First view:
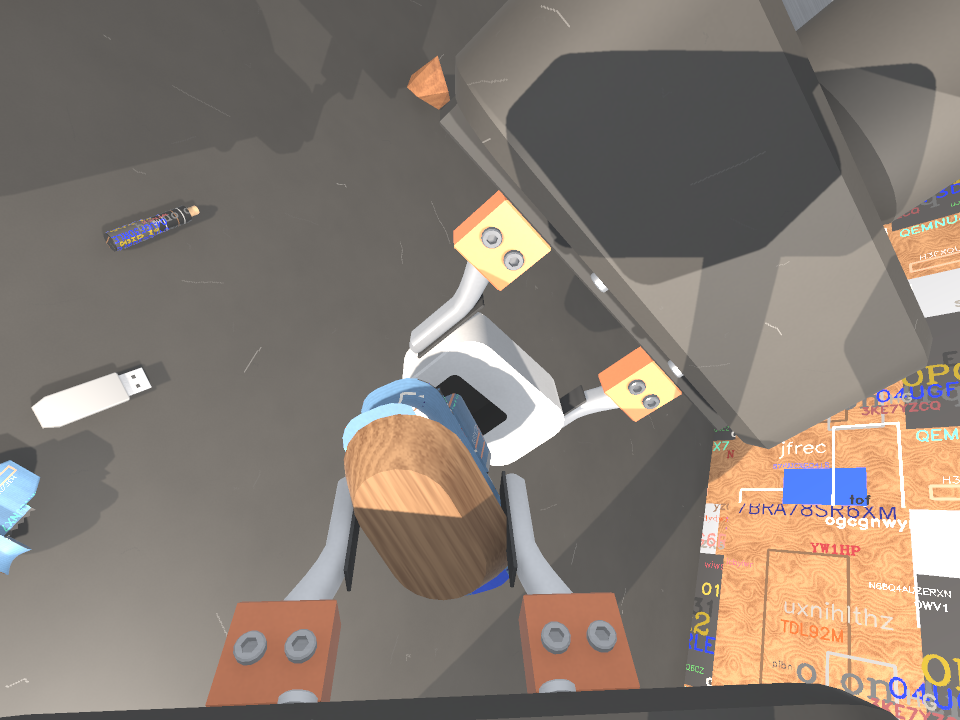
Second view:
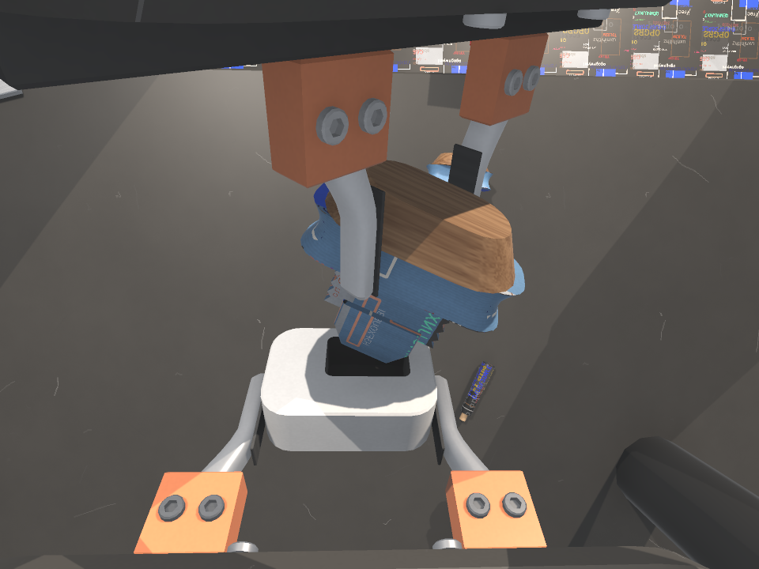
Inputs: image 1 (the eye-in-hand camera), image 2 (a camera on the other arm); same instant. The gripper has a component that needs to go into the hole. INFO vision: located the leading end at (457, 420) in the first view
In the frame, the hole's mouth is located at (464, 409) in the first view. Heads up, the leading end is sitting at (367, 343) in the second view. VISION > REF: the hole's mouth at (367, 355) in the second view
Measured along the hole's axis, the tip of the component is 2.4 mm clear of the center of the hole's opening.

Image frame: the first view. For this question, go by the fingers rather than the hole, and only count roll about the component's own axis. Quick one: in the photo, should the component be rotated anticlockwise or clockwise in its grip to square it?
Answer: It should be rotated clockwise in its grip.
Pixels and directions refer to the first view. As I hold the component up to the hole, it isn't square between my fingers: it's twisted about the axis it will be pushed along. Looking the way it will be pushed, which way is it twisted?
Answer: Counterclockwise
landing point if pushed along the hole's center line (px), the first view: (457, 414)
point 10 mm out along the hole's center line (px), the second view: (369, 329)
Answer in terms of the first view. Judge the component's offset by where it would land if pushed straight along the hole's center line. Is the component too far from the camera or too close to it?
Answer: Too far from the camera, by 1.7 mm.
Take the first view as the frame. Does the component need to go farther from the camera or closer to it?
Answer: Closer to the camera, by 1.7 mm.
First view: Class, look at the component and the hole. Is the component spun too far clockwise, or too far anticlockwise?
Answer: clockwise
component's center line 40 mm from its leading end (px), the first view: (428, 513)
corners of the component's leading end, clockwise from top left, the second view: (348, 323), (393, 343), (387, 364), (339, 343)
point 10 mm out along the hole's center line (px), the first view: (465, 434)
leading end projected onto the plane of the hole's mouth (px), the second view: (367, 349)
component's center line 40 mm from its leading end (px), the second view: (426, 226)
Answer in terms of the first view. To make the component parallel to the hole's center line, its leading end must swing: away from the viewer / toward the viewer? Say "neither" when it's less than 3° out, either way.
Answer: toward
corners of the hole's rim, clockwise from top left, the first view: (416, 401), (454, 372), (510, 417), (472, 443)
